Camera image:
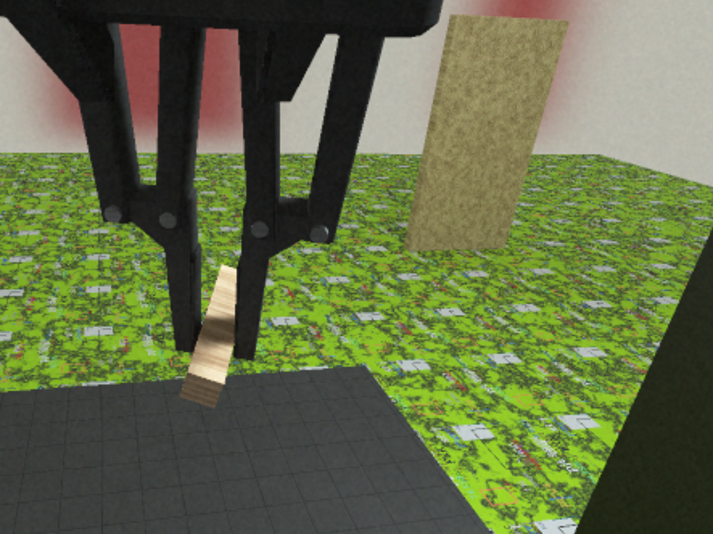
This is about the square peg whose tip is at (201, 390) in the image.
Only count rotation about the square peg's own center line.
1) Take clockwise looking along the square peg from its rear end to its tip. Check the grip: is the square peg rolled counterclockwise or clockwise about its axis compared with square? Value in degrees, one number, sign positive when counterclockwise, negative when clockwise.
15

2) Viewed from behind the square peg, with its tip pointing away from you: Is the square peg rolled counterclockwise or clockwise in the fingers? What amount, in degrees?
counterclockwise, 15°
